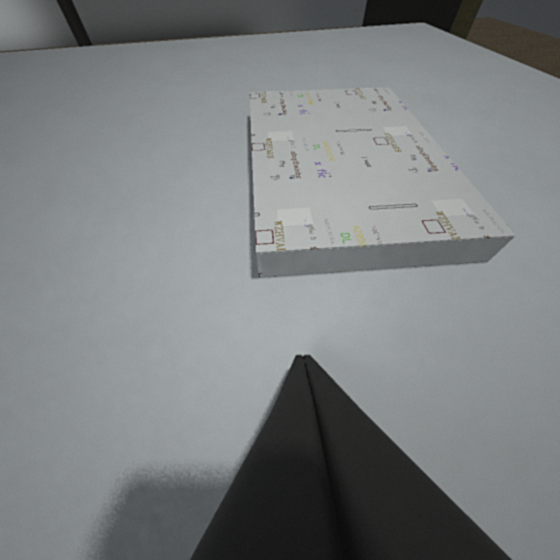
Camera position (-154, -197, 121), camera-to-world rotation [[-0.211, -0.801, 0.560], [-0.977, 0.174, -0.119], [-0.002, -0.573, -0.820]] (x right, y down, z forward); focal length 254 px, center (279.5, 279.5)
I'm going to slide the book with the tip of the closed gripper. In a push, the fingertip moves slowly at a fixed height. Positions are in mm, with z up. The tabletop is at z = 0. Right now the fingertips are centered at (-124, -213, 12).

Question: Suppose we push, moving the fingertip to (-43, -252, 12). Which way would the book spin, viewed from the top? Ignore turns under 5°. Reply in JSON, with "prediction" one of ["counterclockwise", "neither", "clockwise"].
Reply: {"prediction": "neither"}
